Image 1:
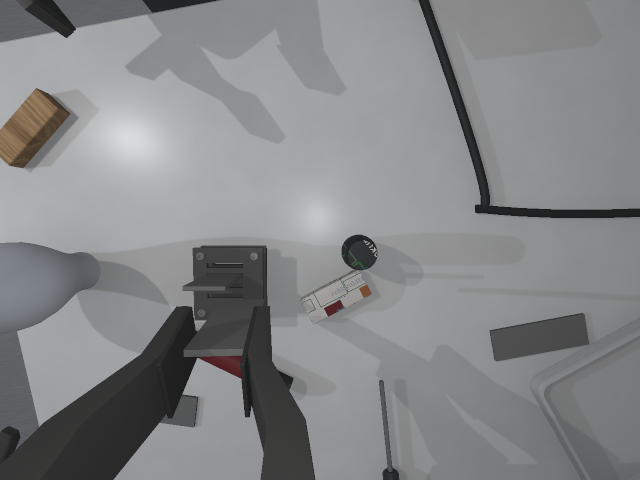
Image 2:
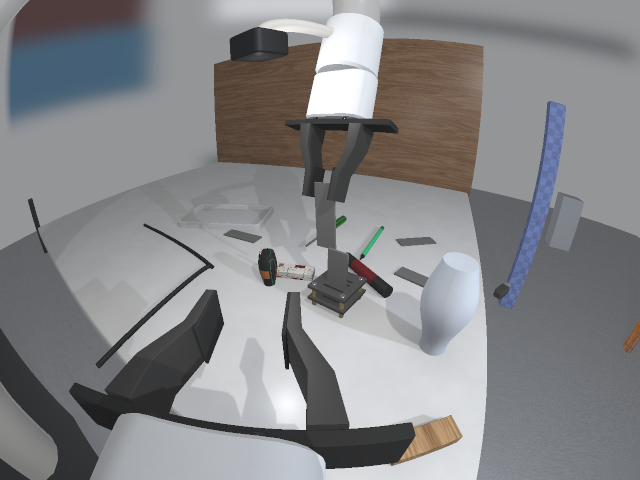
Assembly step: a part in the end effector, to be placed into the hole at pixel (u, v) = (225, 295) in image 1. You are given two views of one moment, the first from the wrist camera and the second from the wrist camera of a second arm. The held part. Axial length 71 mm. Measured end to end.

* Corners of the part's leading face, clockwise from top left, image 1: (222, 299), (264, 298), (264, 303), (222, 304)
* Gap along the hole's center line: 36 mm
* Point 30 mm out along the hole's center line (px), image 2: (344, 256)
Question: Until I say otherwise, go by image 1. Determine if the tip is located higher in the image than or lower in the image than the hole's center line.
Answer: Higher
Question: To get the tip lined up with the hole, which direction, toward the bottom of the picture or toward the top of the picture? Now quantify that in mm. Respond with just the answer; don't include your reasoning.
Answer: Down, 5 mm
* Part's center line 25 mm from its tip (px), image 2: (325, 225)
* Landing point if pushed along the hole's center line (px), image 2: (325, 275)
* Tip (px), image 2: (326, 247)
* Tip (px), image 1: (243, 301)
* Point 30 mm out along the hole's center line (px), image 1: (211, 307)
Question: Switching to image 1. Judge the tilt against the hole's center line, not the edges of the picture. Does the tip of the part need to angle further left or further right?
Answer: Further right
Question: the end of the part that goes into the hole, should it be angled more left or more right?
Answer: right
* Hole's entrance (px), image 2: (343, 279)
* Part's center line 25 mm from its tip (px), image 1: (237, 314)
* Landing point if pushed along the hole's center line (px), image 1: (255, 288)
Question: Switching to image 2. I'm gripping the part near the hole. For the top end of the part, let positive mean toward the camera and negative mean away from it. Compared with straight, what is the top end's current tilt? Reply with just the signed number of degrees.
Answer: -3
